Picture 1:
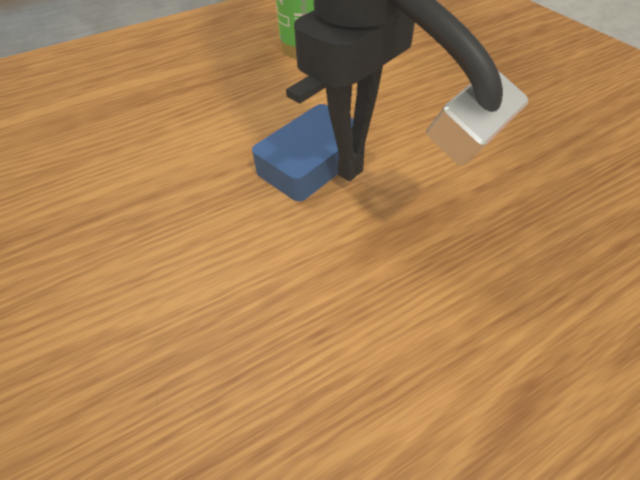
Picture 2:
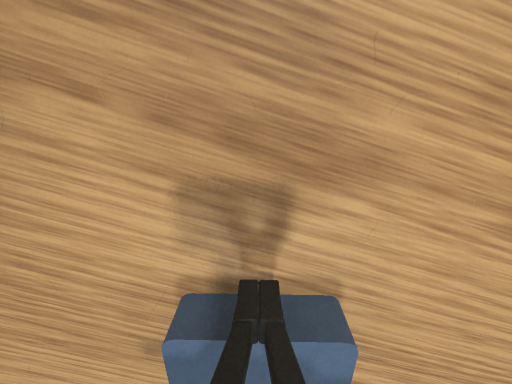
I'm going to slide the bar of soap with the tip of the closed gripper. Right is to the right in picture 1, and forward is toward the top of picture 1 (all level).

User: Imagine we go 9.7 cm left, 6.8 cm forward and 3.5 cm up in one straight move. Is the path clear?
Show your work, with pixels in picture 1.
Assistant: Path of the gripper's tip: (350, 173) to (237, 93)
Height above the table: 1.4 cm to 4.9 cm
After 1.2 cm, a finger hits the bar of soap at (327, 166).
Answer: No
